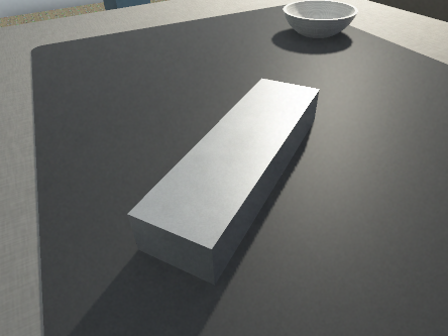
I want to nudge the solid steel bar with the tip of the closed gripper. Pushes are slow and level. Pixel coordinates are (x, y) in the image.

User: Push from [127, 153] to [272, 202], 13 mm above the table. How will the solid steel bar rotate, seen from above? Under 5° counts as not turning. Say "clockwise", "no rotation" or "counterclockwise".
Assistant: counterclockwise
